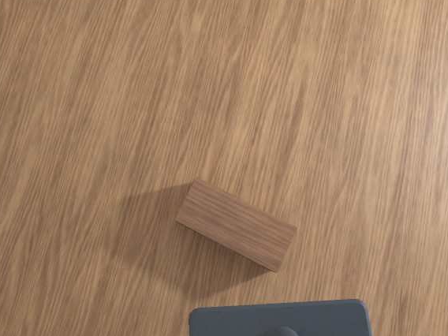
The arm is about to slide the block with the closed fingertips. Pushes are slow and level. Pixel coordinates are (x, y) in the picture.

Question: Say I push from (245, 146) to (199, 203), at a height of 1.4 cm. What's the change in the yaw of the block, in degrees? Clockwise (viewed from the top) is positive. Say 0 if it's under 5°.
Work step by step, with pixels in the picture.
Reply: In the picture, it goes mostly down.
The center of mass is at (234, 224).
The push's line passes left of the center of mass.
Pushing down, left of the center of mass, turns it counterclockwise.
Answer: -25
